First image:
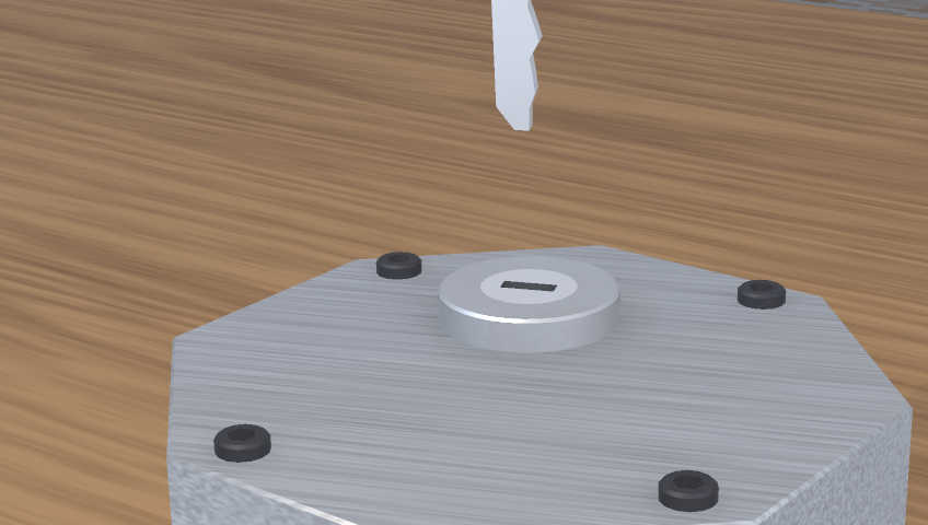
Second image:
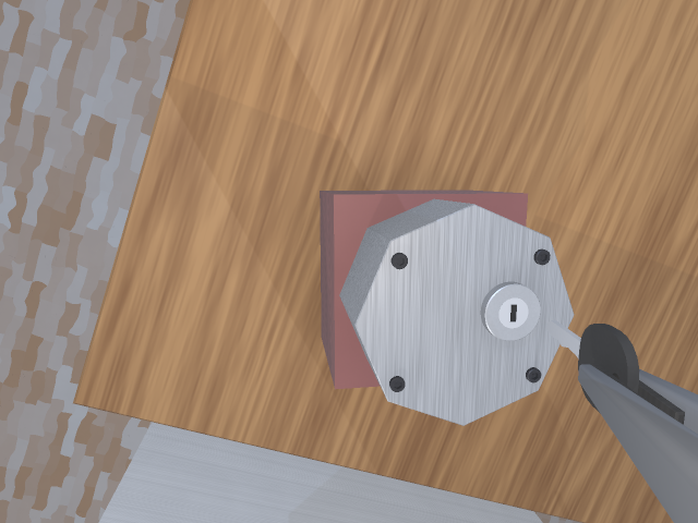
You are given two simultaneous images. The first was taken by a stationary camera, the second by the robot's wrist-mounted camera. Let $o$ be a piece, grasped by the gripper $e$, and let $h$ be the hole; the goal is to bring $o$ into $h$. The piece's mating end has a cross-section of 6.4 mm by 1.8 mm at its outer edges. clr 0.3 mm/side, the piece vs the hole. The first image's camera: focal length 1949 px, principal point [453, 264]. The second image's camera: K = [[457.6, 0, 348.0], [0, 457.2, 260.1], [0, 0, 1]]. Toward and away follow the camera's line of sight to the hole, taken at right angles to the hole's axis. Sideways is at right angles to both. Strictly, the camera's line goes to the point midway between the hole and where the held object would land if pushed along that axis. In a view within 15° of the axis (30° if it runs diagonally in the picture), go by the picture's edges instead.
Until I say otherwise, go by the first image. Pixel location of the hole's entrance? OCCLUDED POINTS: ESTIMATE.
[528, 286]
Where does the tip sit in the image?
[523, 127]
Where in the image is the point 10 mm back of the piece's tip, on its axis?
[520, 53]
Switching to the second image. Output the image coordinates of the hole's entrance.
[513, 313]
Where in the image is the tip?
[548, 326]
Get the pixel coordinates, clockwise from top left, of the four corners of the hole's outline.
[511, 304], [517, 304], [516, 321], [510, 321]
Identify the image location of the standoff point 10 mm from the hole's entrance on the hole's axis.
[527, 320]
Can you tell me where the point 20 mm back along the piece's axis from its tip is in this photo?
[577, 347]
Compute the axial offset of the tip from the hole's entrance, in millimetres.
20.4
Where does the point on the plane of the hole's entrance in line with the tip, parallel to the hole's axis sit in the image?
[519, 310]
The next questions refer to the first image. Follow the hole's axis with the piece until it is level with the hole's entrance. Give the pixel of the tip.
[524, 279]
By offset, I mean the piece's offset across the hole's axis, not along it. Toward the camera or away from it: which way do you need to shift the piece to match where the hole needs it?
Toward
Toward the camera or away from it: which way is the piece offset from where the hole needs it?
Away
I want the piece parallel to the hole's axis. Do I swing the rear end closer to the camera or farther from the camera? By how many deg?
8° farther
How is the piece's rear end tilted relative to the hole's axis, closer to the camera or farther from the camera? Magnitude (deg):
8° closer
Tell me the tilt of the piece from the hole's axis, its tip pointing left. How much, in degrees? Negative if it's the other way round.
-1
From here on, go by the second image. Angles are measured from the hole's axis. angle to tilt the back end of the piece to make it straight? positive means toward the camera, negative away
-7°
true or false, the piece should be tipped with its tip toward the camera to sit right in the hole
true
